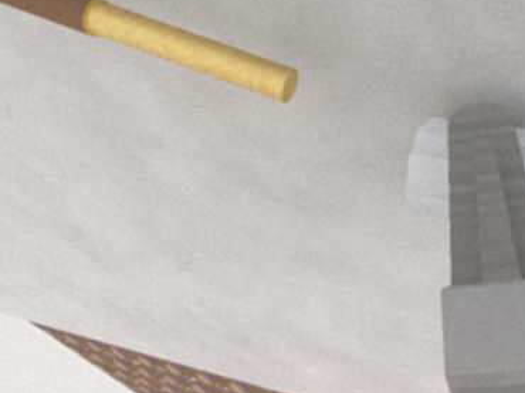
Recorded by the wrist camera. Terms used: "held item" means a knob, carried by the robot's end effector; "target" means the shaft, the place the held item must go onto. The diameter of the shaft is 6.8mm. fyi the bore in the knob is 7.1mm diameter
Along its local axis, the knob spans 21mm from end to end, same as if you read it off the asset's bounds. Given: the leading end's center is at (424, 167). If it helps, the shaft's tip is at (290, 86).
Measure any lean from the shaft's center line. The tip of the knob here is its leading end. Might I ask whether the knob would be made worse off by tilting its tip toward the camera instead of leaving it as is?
No
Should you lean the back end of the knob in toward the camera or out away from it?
away
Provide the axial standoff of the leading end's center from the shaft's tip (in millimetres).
28 mm
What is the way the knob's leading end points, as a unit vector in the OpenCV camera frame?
[-0.92, -0.15, 0.37]
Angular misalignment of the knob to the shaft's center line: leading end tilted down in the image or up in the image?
Down
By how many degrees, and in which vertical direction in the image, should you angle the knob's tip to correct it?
11° up
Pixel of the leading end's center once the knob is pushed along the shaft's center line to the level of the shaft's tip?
(295, 120)
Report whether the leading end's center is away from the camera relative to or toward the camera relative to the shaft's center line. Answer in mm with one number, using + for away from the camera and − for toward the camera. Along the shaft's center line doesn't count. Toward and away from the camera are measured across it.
9
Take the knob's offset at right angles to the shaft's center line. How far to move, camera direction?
9 mm toward the camera.
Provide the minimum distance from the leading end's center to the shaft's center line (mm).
11 mm
